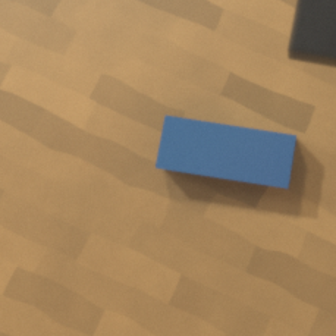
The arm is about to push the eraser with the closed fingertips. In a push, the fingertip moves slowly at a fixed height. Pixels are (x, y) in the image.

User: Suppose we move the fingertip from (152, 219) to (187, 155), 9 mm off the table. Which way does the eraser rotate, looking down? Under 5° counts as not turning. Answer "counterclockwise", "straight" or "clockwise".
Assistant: clockwise
